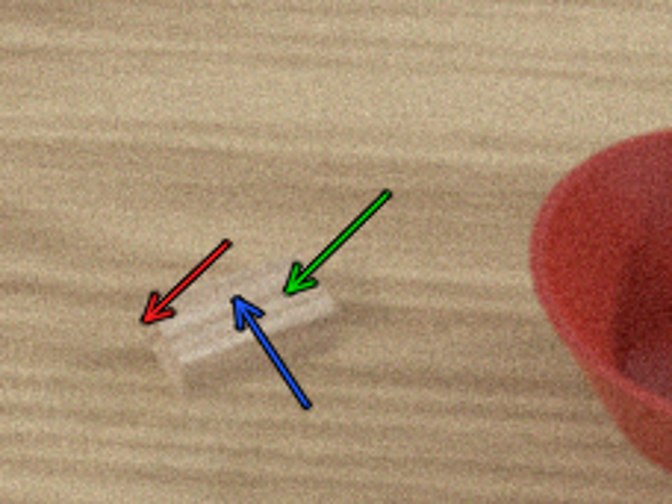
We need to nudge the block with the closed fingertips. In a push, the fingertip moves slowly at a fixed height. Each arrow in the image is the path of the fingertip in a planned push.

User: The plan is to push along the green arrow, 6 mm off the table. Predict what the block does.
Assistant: It slides along with almost no turn.
